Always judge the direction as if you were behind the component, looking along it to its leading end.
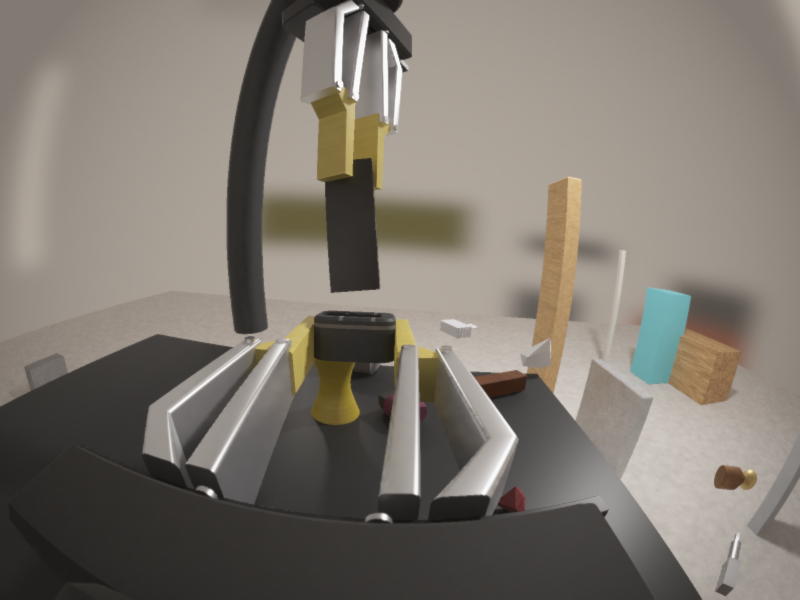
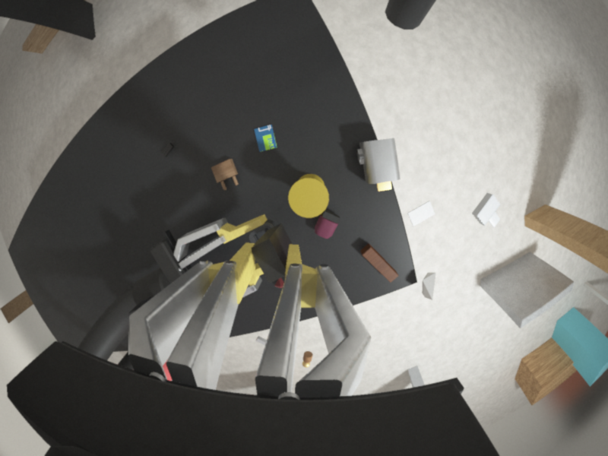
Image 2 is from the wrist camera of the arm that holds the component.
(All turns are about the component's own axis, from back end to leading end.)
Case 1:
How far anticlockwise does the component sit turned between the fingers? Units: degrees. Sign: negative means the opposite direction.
29
